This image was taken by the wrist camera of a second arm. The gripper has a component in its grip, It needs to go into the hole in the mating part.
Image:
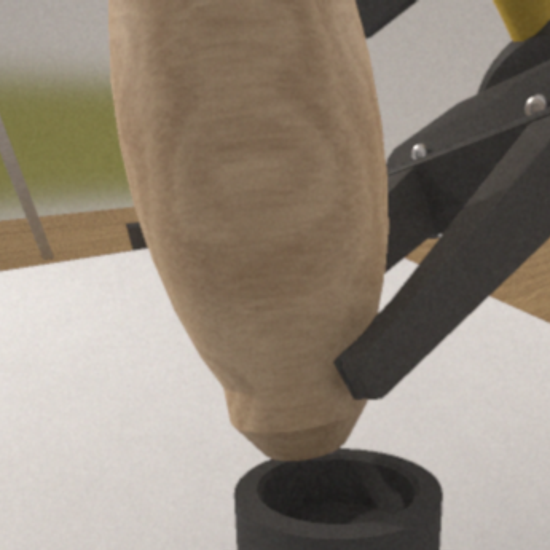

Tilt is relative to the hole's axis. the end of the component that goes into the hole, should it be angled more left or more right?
left
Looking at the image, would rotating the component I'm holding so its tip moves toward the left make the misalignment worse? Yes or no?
No
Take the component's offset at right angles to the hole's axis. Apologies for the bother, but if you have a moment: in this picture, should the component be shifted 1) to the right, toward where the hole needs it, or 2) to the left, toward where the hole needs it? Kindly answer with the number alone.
1
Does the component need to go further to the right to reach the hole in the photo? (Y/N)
Y
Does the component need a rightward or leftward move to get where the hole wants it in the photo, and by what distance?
Rightward, 6.4 mm
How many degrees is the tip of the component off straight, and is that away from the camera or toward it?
2.5°, away from the camera
